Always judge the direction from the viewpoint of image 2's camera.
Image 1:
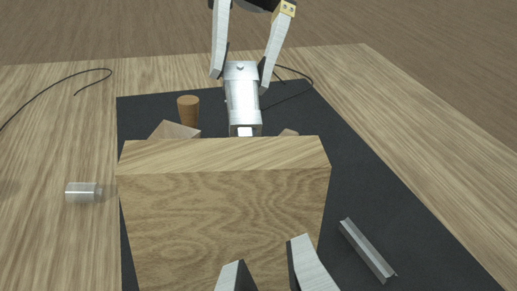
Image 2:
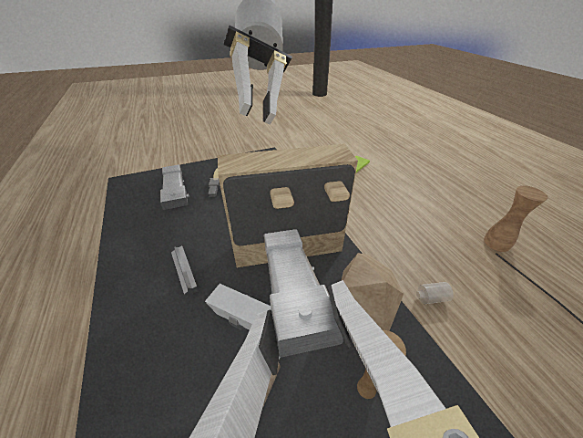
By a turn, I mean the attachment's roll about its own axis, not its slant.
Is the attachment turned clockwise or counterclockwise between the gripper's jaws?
clockwise
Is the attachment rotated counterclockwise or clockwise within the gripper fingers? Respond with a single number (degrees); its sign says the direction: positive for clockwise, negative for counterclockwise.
+21
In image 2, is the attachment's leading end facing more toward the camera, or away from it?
away
